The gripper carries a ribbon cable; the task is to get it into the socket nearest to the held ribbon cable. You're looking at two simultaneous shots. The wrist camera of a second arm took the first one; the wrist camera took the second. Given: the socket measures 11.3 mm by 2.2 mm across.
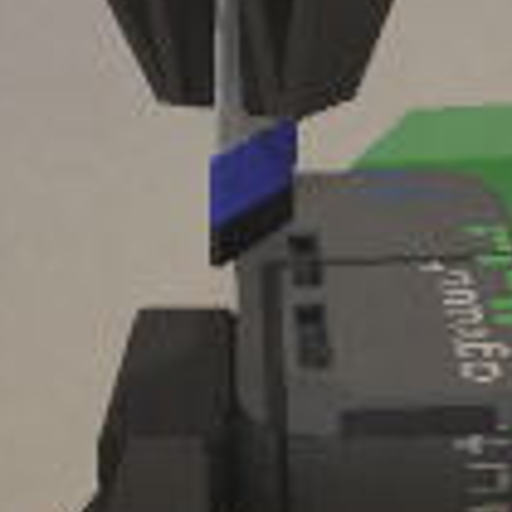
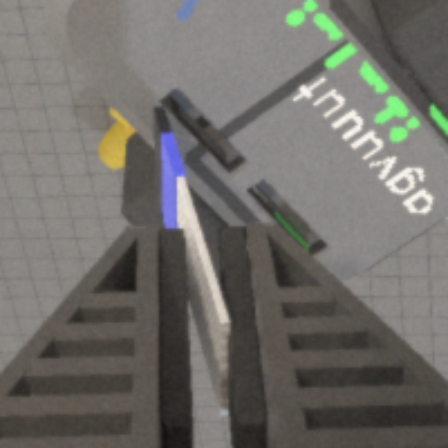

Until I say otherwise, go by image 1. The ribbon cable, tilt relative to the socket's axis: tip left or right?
Left
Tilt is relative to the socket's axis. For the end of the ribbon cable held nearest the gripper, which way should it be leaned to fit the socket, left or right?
left
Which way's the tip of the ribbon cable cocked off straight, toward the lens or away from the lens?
Away
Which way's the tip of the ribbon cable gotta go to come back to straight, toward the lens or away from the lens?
Toward
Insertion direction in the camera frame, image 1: [0.01, 0.96, 0.29]
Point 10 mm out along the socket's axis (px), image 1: (301, 139)
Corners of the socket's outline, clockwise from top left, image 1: (288, 230), (314, 229), (321, 284), (292, 285)
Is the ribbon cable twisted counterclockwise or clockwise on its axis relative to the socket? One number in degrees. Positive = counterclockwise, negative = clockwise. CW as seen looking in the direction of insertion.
-37.1
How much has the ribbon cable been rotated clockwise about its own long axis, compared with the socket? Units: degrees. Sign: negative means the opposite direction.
+37.1
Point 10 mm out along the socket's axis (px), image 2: (215, 199)
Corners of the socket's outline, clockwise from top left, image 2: (158, 102), (176, 89), (247, 163), (230, 175)
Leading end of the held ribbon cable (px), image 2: (159, 148)
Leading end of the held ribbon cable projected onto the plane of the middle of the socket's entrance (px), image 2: (159, 144)
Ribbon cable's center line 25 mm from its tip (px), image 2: (220, 353)
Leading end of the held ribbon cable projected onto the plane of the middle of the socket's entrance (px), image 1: (252, 248)
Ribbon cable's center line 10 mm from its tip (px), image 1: (255, 132)
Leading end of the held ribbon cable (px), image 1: (252, 242)
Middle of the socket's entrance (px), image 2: (203, 133)
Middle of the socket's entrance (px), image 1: (303, 256)
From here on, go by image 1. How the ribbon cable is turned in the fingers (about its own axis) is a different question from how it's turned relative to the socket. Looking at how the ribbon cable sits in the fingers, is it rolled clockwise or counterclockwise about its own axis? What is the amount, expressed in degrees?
Clockwise, 0.6°
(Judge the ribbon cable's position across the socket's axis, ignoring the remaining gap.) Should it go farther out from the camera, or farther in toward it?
Farther in toward the camera, 1.8 mm.
